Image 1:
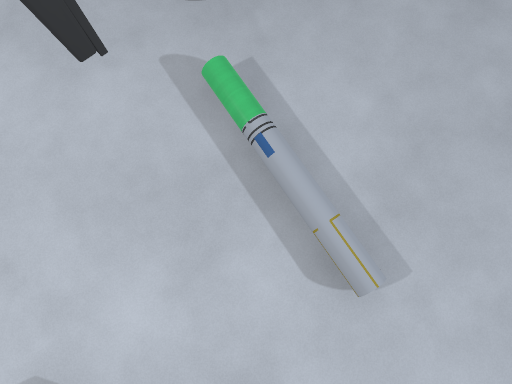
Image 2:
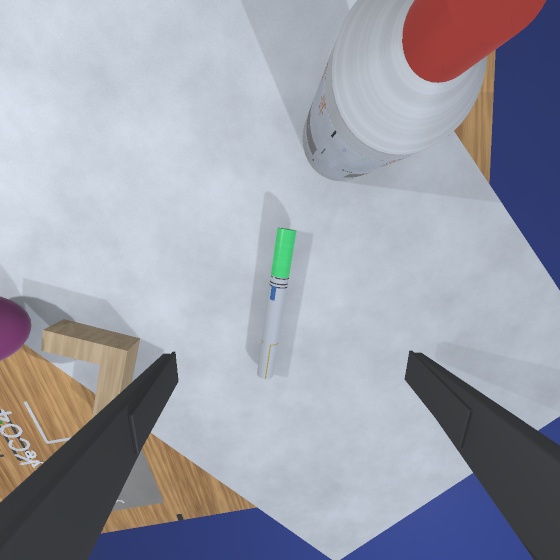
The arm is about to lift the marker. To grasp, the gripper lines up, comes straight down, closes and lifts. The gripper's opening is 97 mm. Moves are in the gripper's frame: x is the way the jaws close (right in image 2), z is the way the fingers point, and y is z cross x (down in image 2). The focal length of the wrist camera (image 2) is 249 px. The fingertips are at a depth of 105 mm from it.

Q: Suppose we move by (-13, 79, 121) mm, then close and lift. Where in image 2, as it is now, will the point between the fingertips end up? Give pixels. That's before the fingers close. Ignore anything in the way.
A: (266, 362)

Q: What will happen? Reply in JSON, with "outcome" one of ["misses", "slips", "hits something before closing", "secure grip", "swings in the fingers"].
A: {"outcome": "secure grip"}

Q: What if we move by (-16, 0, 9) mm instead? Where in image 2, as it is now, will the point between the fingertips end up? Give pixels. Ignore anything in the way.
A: (257, 353)

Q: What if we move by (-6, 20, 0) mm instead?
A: (279, 404)
